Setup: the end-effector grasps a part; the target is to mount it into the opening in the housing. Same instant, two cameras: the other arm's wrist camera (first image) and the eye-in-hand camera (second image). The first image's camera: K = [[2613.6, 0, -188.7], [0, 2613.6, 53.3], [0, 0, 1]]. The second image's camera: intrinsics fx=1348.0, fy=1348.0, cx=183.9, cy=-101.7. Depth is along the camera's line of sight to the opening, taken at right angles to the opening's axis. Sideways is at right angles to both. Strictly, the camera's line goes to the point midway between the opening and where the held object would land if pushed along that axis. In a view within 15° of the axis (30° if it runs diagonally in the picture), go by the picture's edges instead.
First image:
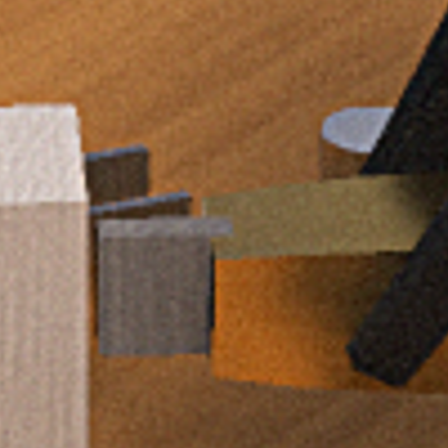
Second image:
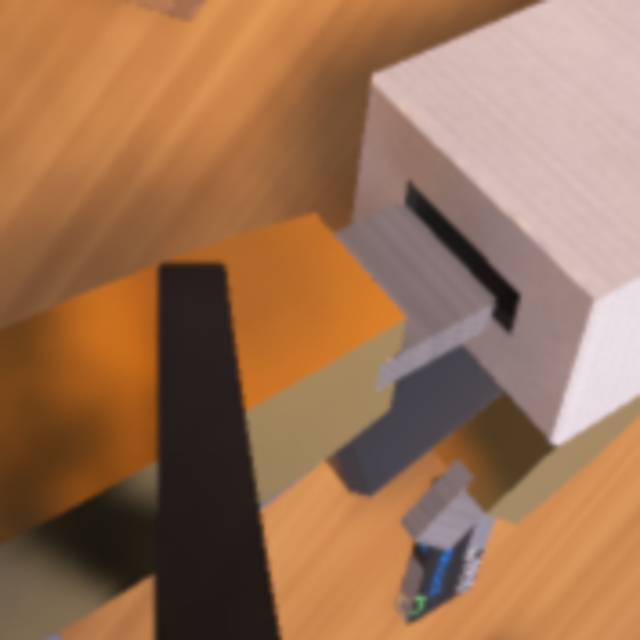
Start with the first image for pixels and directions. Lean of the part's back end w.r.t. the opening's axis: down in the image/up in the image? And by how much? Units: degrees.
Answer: 0°

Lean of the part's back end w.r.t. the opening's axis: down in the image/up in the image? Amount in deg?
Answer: 0°

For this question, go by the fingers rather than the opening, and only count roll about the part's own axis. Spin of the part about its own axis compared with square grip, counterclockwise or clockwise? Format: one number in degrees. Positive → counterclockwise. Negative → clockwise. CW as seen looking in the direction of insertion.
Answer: 0
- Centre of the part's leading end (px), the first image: (98, 288)
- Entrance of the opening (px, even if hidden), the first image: (82, 288)
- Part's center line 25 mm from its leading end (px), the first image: (367, 282)
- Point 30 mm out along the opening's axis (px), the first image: (405, 282)
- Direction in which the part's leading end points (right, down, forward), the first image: [-1.00, 0.02, 0.05]
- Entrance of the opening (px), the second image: (458, 255)
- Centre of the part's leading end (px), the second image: (445, 262)
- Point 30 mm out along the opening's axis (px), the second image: (165, 407)
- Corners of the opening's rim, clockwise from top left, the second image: (412, 190), (513, 294), (506, 324), (407, 220)
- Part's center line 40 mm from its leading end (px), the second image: (33, 475)
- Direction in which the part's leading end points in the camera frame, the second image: [0.86, -0.28, 0.43]
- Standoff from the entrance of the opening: 1.5 mm
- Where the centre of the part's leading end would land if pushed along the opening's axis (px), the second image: (458, 255)
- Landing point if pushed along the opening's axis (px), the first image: (82, 288)
